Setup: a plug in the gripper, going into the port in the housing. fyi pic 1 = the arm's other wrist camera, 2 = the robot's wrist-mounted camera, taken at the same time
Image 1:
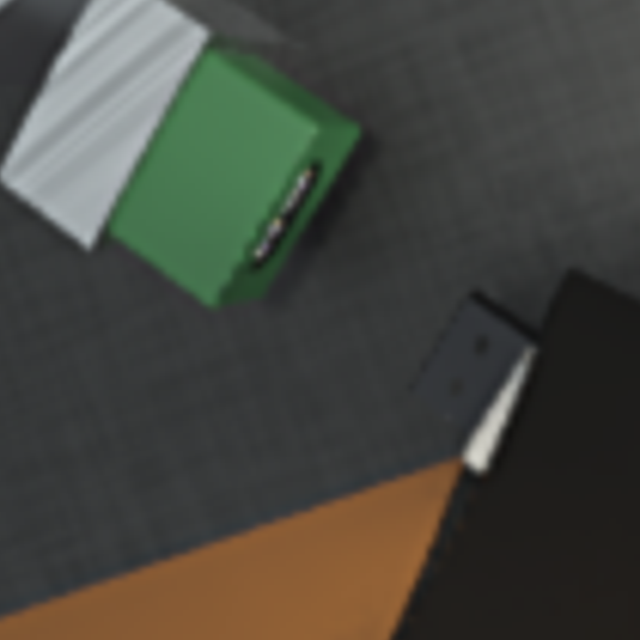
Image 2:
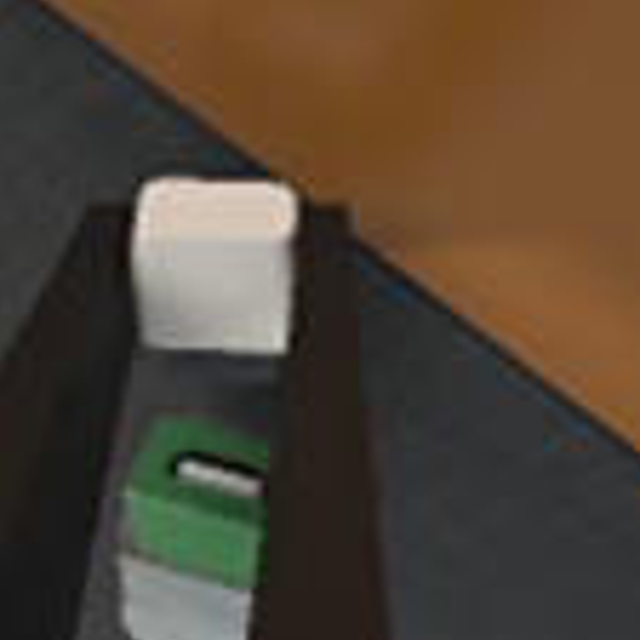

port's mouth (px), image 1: (288, 217)
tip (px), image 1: (444, 336)
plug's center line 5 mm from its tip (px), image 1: (481, 362)
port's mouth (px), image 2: (219, 472)
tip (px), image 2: (222, 368)
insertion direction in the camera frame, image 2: [-0.01, 0.69, 0.73]
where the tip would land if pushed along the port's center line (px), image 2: (233, 465)
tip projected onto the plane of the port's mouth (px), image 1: (288, 226)

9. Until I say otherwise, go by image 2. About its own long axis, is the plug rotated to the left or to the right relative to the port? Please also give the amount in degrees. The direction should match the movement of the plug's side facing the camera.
right, 16.9°

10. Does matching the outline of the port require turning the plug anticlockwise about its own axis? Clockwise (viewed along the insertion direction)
no

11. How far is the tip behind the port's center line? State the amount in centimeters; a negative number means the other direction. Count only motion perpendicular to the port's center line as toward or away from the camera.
+0.10

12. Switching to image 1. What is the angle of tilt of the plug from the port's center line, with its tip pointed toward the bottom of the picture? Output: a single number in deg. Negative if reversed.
-0.1
